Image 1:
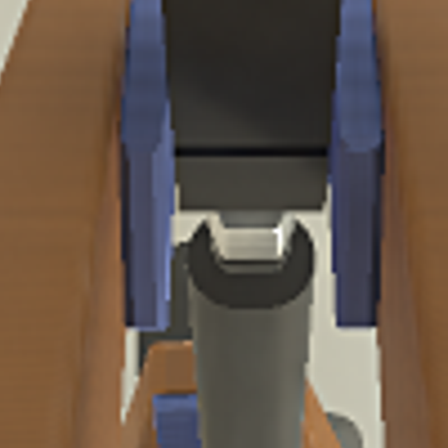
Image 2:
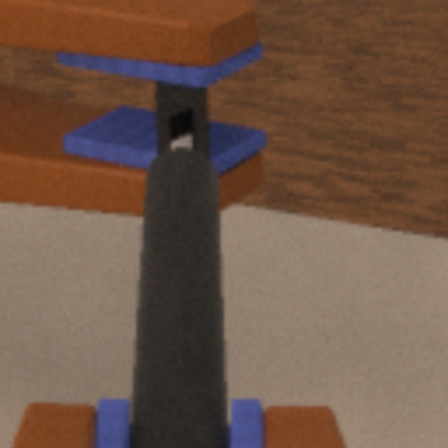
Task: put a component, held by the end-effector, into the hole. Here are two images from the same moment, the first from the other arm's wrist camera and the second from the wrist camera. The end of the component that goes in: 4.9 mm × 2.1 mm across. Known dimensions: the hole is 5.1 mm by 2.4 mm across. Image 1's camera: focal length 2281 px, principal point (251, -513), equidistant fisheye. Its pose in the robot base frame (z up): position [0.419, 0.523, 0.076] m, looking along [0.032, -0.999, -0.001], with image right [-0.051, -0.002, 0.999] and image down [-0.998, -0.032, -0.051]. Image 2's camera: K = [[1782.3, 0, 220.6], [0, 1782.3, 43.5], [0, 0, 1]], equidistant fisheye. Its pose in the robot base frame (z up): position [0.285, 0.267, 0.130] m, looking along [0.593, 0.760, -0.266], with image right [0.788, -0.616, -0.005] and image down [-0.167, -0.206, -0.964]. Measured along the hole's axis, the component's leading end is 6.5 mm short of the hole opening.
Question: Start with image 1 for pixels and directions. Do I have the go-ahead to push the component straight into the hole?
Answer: Yes. It's lined up and straight, so slide it straight in.
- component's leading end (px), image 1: (251, 213)
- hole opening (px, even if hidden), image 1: (251, 171)
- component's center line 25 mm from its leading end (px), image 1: (251, 343)
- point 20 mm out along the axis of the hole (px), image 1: (251, 289)
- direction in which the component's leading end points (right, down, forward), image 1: [0.00, -0.63, -0.78]
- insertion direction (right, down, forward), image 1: [0.00, -0.63, -0.78]
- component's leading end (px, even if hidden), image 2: (182, 157)
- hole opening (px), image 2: (182, 133)
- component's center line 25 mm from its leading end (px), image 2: (181, 264)
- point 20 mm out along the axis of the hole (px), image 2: (181, 211)
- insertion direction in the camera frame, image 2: [-0.02, -0.30, 0.95]
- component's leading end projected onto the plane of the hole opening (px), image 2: (182, 133)
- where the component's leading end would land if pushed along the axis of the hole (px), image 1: (251, 171)
